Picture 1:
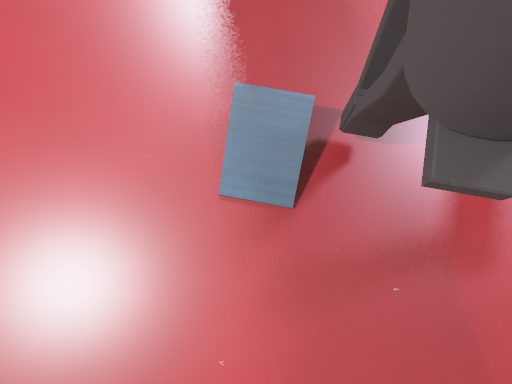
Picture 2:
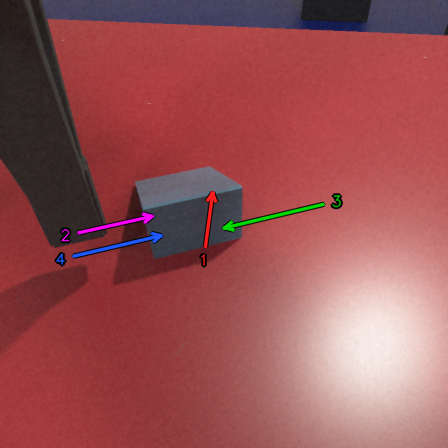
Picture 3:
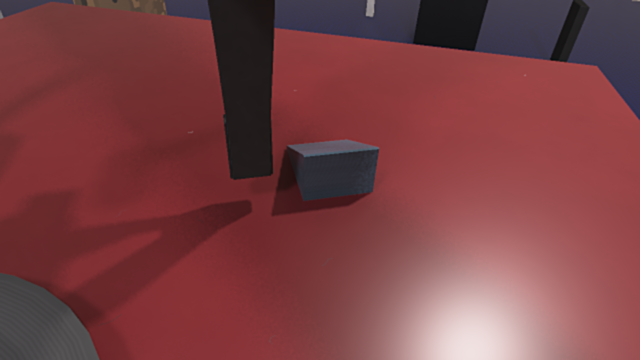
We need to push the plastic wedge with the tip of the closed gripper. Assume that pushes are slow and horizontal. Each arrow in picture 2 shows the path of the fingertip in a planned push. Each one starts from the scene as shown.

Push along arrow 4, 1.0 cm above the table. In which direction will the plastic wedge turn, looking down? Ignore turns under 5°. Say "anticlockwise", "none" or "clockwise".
anticlockwise

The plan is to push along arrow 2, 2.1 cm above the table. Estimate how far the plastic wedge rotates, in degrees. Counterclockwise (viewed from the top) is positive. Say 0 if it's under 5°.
13
